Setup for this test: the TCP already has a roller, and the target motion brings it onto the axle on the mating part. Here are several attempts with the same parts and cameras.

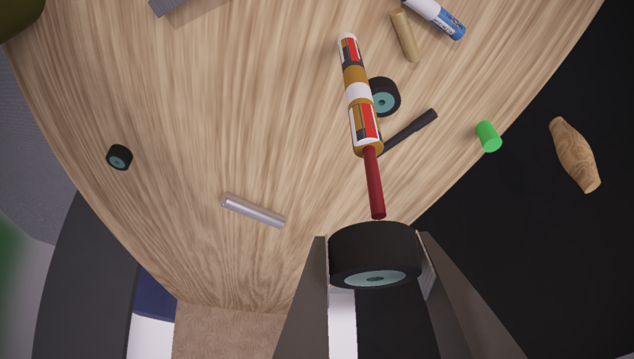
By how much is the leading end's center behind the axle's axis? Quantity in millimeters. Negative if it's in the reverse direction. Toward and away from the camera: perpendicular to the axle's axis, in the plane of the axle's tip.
1.6
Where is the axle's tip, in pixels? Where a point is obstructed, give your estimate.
(378, 216)

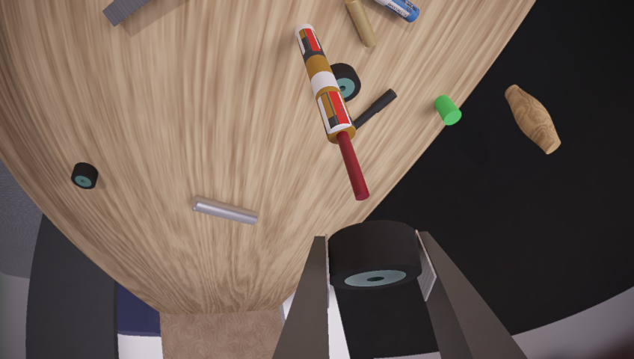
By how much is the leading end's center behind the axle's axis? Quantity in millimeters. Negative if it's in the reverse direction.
-0.5
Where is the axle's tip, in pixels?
(362, 197)

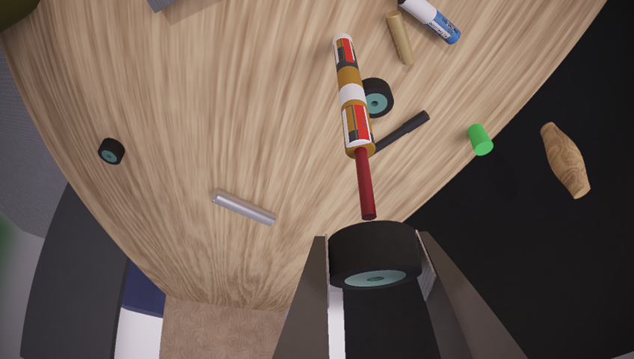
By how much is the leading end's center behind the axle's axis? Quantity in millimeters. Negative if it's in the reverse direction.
0.0
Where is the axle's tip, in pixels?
(369, 217)

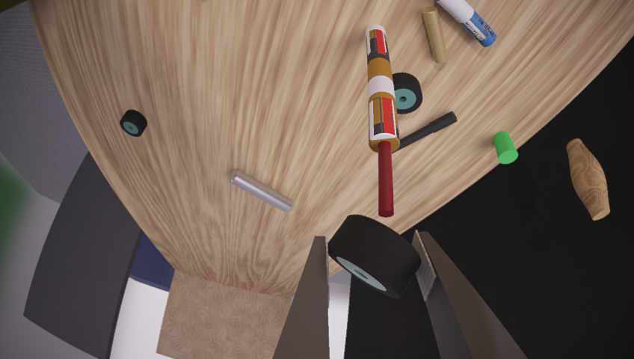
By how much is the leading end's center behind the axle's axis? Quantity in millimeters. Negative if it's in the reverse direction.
3.8
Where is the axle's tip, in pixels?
(386, 214)

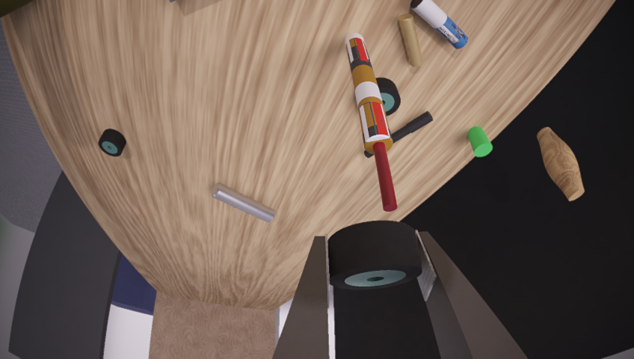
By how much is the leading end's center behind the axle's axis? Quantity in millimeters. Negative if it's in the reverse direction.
-3.9
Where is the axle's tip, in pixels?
(390, 208)

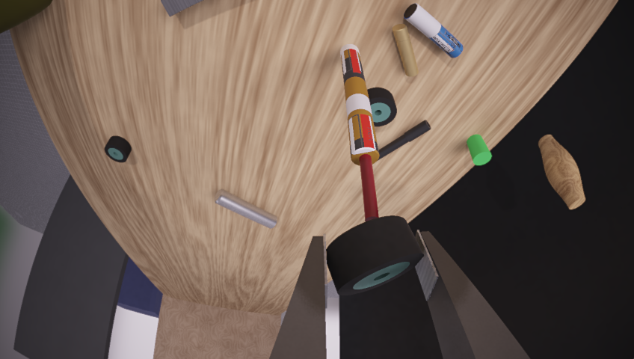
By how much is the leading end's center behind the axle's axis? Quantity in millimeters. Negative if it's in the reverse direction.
-8.0
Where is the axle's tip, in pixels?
(372, 219)
